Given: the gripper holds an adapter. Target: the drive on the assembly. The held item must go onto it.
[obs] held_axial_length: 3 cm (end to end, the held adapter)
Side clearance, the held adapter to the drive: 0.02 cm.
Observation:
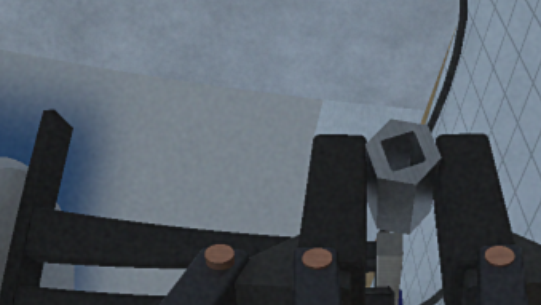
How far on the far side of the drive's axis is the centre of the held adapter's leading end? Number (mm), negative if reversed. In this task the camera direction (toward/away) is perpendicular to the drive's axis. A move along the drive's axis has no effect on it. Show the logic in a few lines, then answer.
Leading end at (398,206), drive at (389,244)
Gap along the axis ≈ 20.3 mm
Pushed straight on, it lands at (396,236)
Its miss has a component of 7.5 px away from the camera
Scale that way ≈ 3.8 px/mm
Offset = 7.5 / 3.8 = 2.0 mm
Final answer: 2.0
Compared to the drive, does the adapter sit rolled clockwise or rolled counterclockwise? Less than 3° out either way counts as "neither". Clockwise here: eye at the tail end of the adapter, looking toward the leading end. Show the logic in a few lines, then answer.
Across its leading end, its midline runs from (371,215) to (424,198)
Matched to the drive, that would run from (370,206) to (426,206)
So it's rolled about 19° counterclockwise
Final answer: counterclockwise
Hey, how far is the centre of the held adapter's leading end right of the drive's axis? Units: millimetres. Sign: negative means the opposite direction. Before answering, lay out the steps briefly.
Leading end at (398,206), drive at (389,244)
Gap along the axis ≈ 20.3 mm
Pushed straight on, it lands at (396,236)
Its miss has a component of 5.8 px right
Scale that way ≈ 4.15 px/mm
Offset = 5.8 / 4.15 = 1.4 mm
Final answer: 1.4
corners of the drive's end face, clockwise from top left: (376,231), (403,231), (403,256), (376,256)
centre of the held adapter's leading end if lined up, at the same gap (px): (391,214)
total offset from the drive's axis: 2.4 mm
